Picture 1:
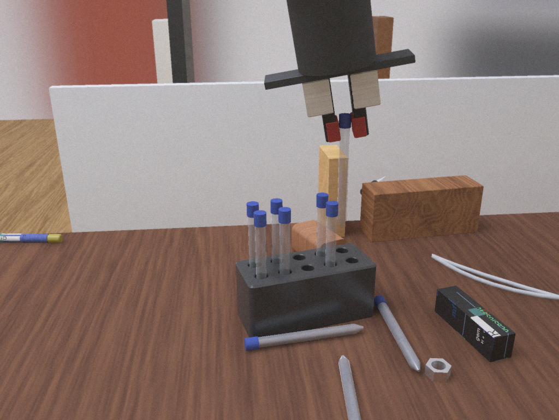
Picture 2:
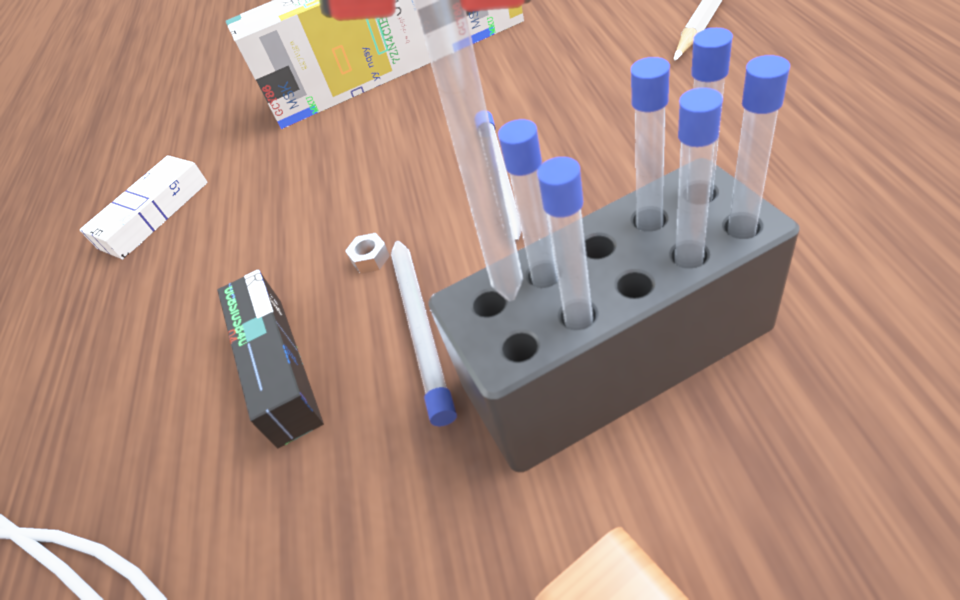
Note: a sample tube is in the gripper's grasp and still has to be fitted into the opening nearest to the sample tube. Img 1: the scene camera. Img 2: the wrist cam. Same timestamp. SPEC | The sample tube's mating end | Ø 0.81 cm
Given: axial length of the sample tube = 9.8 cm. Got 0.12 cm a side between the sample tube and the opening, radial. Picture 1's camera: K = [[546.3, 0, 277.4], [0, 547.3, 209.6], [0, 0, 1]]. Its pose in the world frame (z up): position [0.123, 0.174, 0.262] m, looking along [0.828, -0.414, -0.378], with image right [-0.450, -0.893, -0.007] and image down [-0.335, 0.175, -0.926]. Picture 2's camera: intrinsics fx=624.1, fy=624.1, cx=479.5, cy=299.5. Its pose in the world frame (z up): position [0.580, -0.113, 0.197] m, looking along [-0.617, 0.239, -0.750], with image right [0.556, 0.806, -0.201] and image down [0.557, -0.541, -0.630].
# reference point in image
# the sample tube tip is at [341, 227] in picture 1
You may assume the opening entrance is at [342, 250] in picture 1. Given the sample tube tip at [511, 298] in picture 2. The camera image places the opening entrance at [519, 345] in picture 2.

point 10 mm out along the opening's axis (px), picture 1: [342, 239]
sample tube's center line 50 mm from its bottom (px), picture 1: [343, 171]
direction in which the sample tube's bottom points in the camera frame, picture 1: [0.02, 0.93, 0.38]
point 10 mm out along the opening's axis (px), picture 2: [514, 325]
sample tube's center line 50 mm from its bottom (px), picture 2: [473, 142]
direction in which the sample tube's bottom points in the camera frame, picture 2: [0.19, 0.63, 0.75]
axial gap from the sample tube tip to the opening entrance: 21.7 mm
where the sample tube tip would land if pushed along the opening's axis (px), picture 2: [523, 345]
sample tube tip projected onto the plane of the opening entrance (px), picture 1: [340, 250]
